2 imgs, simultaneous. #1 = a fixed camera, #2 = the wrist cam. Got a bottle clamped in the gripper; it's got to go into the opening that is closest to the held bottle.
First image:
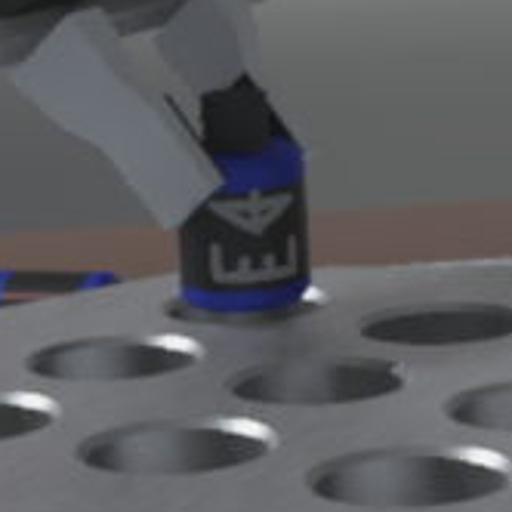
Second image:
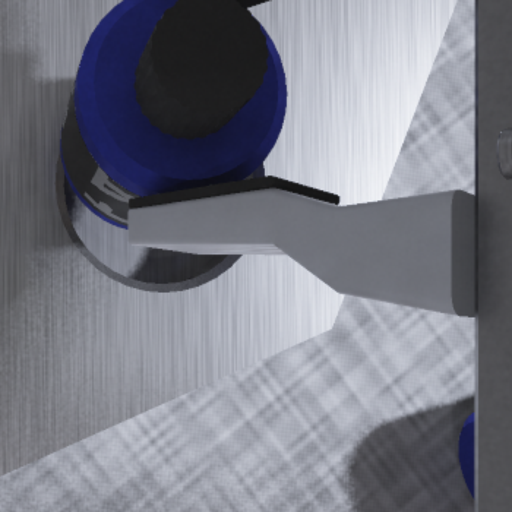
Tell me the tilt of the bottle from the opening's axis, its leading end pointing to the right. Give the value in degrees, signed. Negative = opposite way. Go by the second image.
0.2
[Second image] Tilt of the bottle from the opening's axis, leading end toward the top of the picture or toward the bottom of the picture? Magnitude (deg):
down, 1.0°
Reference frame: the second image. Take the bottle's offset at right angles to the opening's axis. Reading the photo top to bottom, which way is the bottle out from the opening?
Toward the top
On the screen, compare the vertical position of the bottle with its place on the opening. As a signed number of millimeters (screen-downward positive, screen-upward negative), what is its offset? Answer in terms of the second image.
-5.5 mm
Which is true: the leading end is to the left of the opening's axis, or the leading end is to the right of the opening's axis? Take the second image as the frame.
left
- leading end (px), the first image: (246, 298)
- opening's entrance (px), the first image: (245, 304)
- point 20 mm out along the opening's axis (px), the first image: (240, 218)
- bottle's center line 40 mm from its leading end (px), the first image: (235, 122)
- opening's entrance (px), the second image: (162, 185)
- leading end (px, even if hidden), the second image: (142, 150)
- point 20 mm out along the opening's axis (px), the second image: (188, 160)
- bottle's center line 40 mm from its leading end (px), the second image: (197, 71)
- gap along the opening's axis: 2.9 mm
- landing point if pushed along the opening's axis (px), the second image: (139, 154)
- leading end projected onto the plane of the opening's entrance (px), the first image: (247, 311)
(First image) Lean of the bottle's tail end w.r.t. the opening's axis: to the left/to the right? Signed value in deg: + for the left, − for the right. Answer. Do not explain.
0.4
